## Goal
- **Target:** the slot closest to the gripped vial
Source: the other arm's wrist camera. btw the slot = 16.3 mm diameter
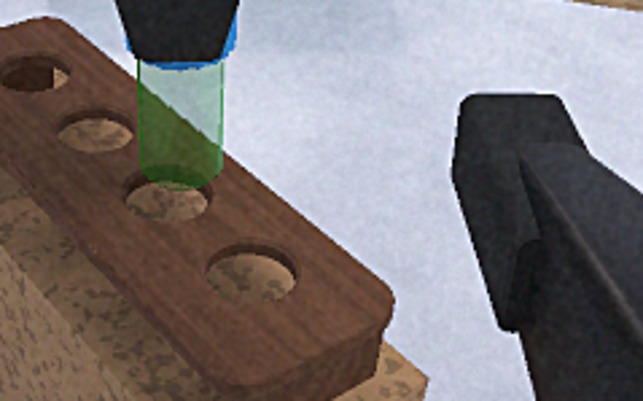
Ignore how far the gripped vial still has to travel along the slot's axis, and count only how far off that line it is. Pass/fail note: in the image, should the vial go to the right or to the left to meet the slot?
To the left
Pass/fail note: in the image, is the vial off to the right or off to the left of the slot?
Off to the right
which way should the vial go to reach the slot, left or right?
left
